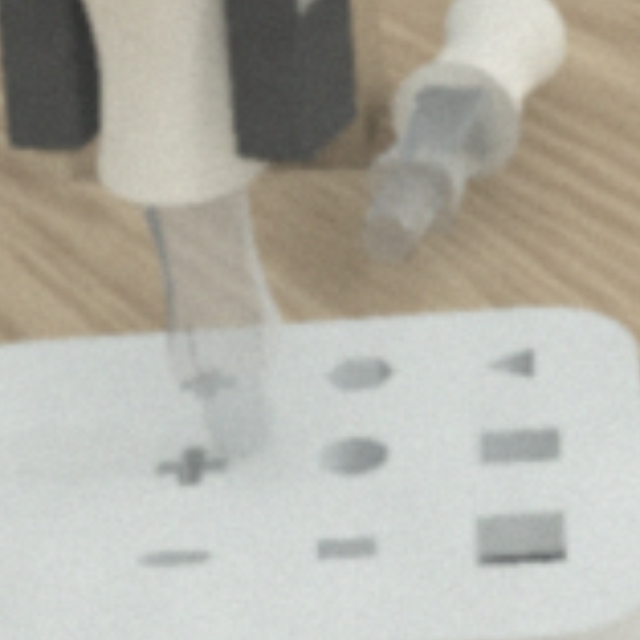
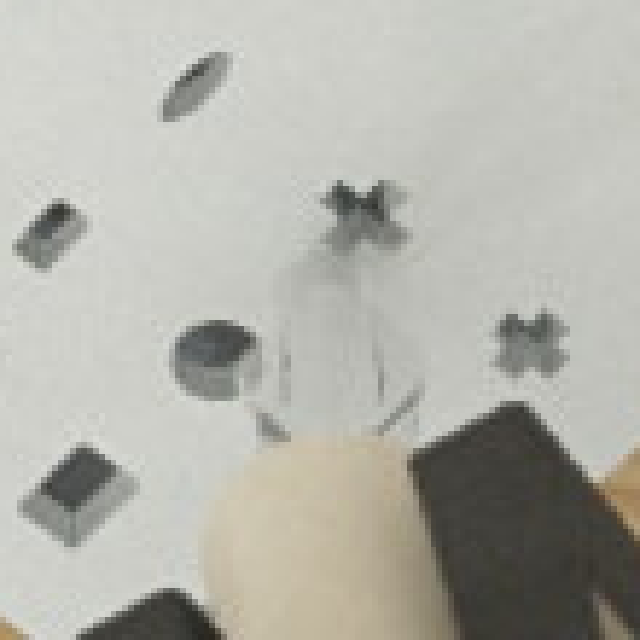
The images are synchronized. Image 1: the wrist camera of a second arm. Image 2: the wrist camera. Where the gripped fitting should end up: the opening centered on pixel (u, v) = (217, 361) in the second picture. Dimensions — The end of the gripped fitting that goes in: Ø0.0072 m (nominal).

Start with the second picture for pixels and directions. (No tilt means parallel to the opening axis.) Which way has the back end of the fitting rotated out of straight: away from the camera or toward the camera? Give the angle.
Toward the camera, 6°

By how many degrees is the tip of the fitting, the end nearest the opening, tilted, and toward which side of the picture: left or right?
3° to the right

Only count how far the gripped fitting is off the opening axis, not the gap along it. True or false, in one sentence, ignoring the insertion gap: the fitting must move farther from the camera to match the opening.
True, it must move farther from the camera.

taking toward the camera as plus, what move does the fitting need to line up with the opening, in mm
-6.9 mm

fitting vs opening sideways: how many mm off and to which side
9.1 mm, right

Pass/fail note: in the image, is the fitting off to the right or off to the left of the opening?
Off to the right
